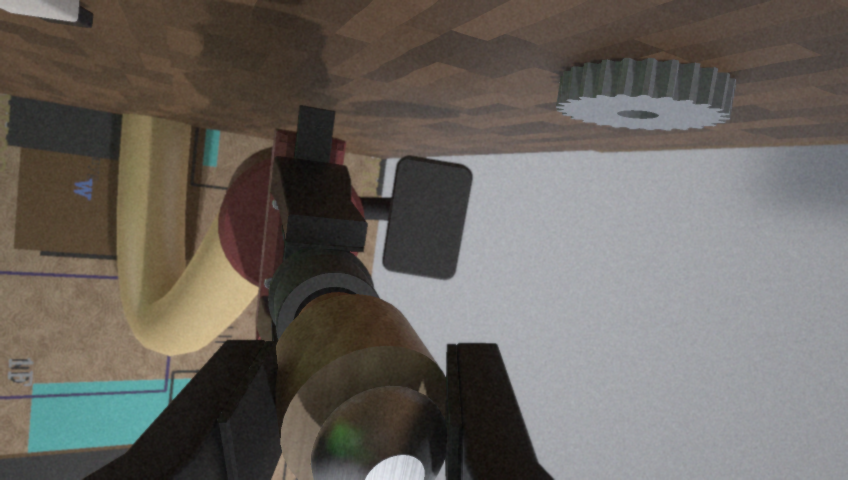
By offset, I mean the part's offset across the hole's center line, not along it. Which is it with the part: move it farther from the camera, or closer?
Move it farther from the camera, 5.2 mm.
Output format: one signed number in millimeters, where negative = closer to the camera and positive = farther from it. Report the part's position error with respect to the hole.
-5.2
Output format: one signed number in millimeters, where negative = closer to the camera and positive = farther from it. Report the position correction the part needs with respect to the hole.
5.2
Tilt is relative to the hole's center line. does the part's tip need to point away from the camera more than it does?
yes
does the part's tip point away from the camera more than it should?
no
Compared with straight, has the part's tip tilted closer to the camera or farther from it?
Closer to the camera.
